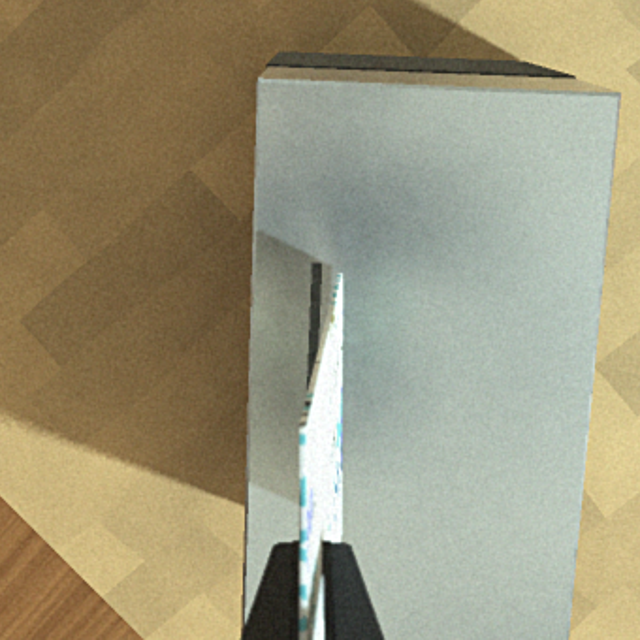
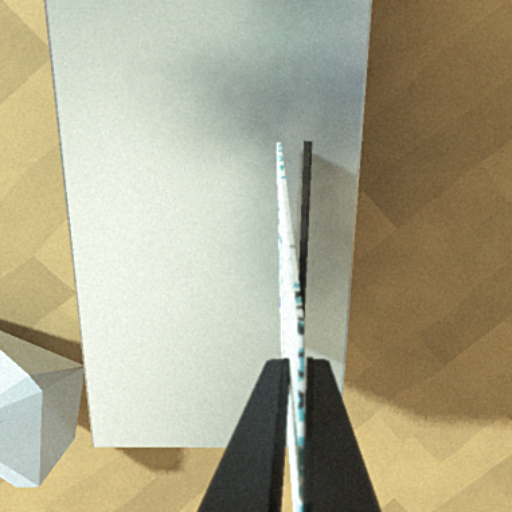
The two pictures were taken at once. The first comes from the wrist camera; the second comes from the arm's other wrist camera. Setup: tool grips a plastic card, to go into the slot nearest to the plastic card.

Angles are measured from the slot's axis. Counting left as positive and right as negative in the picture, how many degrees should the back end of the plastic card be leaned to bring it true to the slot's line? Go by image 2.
4°
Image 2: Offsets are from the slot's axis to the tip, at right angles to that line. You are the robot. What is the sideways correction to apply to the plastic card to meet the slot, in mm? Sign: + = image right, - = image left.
+5.7 mm
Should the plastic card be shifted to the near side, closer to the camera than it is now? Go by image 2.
No
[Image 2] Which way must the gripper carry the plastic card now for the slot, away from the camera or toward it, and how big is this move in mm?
Away from the camera, 0.8 mm.
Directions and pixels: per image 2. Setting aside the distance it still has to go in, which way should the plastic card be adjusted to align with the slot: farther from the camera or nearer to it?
Farther
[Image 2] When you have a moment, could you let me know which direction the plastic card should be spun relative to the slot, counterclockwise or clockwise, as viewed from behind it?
Clockwise
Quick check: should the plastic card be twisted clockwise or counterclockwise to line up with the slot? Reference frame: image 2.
clockwise
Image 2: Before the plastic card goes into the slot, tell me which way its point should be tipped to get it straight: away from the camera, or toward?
Away
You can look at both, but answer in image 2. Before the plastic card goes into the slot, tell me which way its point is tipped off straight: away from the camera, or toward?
Toward
